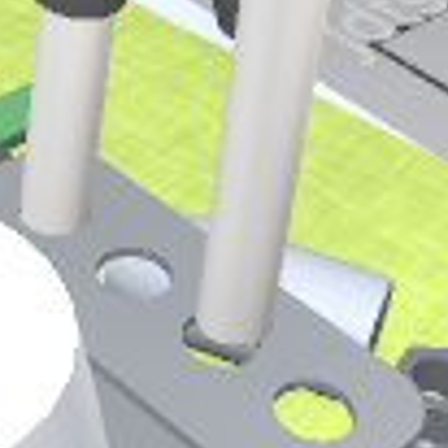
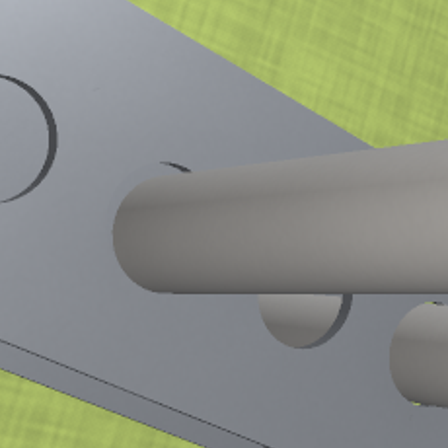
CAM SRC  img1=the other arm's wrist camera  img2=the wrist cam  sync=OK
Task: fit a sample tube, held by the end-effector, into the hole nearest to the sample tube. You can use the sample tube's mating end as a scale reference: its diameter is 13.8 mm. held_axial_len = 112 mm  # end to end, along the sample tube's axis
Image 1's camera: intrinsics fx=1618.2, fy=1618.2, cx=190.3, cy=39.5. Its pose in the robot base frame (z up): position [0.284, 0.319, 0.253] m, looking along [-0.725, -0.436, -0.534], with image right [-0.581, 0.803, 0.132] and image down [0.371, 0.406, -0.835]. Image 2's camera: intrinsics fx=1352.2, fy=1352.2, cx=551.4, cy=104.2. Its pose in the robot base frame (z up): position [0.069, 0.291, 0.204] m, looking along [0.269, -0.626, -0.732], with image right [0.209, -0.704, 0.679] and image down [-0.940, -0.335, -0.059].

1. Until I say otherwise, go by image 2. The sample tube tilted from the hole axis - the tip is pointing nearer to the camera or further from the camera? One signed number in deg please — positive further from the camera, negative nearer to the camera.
-1
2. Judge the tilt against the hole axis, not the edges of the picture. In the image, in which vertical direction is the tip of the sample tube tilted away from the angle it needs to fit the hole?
Down
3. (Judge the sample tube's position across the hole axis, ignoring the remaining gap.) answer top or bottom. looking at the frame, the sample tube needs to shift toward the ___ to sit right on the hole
top
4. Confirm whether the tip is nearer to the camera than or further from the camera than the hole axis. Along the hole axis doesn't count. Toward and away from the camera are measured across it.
Nearer
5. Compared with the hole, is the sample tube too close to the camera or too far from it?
Too close
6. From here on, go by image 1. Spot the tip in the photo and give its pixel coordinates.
x=233, y=323
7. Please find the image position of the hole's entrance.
x=221, y=338
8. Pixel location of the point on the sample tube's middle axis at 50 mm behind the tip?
x=268, y=100
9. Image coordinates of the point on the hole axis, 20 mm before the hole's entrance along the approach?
x=237, y=253
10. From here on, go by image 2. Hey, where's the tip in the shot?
x=163, y=234
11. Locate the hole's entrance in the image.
x=162, y=222
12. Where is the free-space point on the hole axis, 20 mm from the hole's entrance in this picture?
x=248, y=222
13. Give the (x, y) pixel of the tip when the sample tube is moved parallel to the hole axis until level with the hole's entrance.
x=151, y=234
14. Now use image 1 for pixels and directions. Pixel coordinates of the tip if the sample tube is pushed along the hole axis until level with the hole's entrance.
x=230, y=335
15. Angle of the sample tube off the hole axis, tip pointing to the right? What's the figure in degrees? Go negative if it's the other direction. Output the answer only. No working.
2
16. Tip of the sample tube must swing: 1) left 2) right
1
